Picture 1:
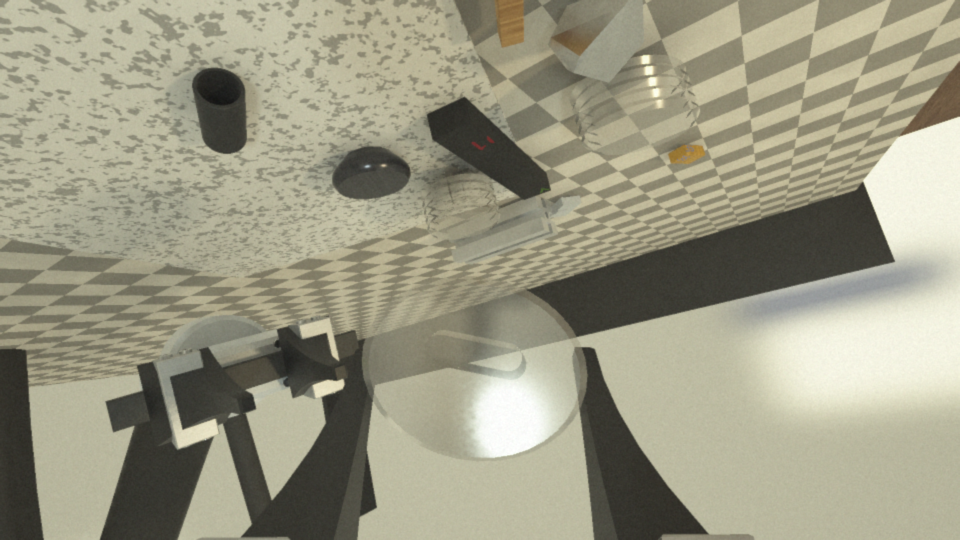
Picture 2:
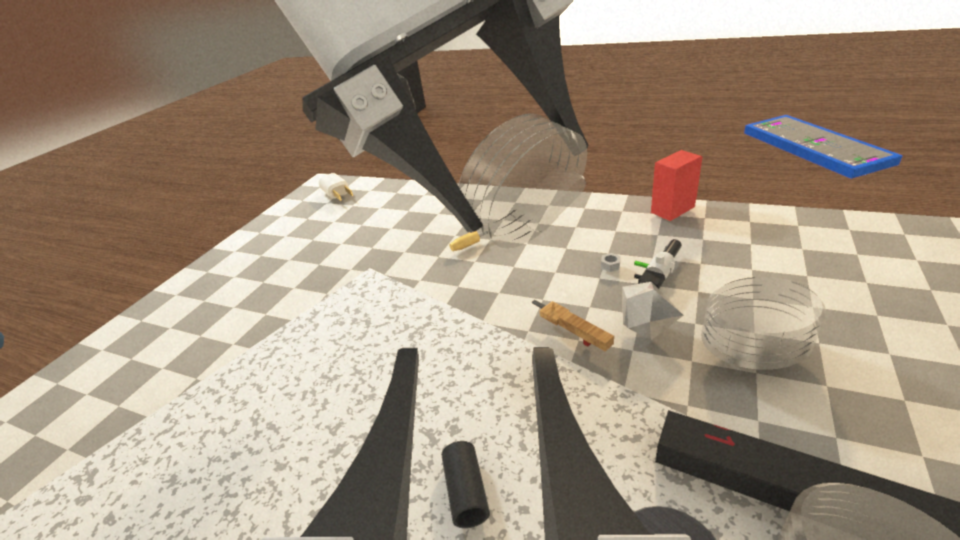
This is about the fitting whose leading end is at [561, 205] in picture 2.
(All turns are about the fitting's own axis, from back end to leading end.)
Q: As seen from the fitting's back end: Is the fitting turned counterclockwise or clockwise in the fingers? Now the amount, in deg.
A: clockwise, 12°

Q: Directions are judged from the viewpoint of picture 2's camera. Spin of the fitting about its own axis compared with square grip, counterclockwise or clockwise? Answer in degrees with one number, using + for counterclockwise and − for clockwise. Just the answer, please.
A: 12
